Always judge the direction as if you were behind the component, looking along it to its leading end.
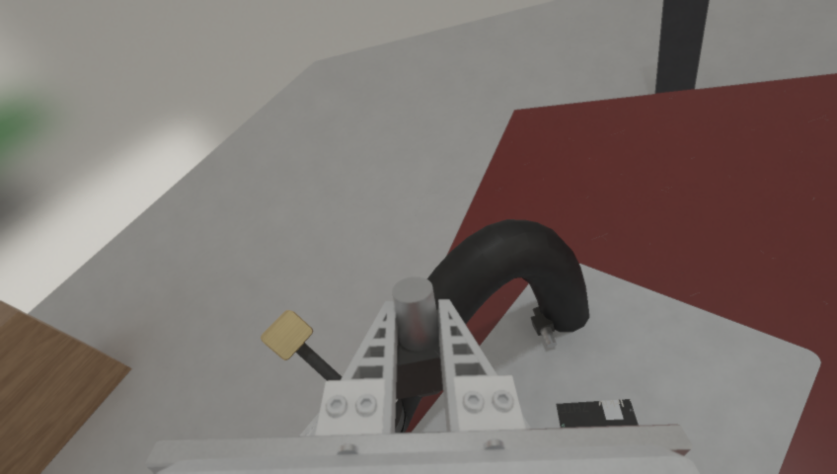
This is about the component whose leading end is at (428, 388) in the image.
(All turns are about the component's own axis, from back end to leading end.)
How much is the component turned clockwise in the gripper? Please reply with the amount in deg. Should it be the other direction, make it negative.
-7
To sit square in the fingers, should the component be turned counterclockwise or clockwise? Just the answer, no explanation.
clockwise
